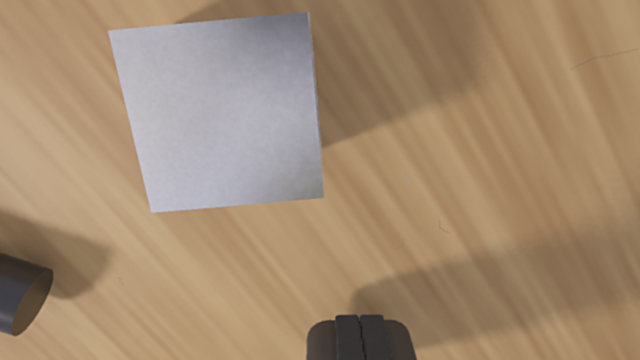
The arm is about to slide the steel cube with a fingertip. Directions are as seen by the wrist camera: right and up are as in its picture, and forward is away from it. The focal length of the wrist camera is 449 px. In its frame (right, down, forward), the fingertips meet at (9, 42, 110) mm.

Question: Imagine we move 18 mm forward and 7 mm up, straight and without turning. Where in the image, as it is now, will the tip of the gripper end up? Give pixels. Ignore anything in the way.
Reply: (351, 303)

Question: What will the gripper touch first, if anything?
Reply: The table

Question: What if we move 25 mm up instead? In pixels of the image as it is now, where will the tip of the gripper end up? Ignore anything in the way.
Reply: (357, 249)
